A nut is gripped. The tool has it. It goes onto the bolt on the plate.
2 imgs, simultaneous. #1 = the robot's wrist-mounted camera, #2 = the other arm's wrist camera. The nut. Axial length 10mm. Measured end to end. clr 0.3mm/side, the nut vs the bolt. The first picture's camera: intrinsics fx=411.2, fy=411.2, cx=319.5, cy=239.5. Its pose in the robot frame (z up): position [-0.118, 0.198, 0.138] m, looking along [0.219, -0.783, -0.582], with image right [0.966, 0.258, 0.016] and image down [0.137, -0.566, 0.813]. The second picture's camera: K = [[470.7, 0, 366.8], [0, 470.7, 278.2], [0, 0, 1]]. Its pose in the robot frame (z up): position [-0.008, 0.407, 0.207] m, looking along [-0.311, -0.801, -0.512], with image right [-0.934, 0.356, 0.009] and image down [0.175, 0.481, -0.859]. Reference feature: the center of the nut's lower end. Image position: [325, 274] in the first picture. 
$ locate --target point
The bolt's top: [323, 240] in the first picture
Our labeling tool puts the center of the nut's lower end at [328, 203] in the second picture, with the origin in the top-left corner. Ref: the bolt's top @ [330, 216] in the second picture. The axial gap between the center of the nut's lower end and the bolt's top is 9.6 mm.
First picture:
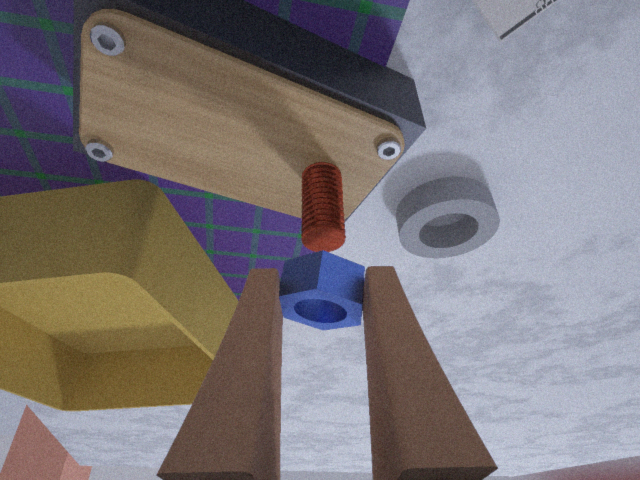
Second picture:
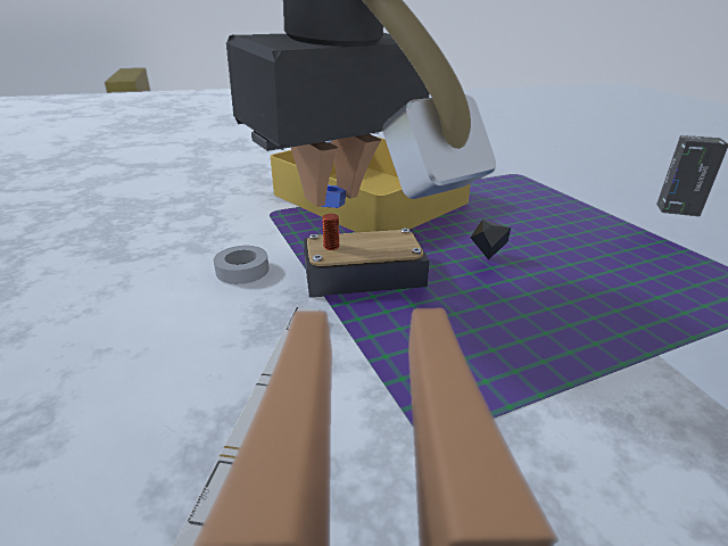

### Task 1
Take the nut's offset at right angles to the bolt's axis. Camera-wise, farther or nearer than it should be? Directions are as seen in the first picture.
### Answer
Farther

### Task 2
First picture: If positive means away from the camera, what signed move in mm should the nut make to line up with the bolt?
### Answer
-0.9 mm

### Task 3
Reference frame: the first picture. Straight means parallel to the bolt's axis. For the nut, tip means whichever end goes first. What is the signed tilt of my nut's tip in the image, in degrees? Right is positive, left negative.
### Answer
9°

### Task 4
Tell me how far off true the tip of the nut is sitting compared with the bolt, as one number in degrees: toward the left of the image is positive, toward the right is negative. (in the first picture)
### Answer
-9°
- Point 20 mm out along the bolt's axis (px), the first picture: [325, 311]
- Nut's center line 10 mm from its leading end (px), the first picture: [320, 310]
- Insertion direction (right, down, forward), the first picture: [-0.02, -0.81, 0.58]
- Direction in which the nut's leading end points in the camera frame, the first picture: [0.13, -0.81, 0.57]
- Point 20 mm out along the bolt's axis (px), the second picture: [329, 189]
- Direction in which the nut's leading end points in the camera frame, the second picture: [-0.13, 0.90, 0.43]
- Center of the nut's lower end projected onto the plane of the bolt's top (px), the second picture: [329, 216]
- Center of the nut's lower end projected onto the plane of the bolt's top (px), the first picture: [324, 242]
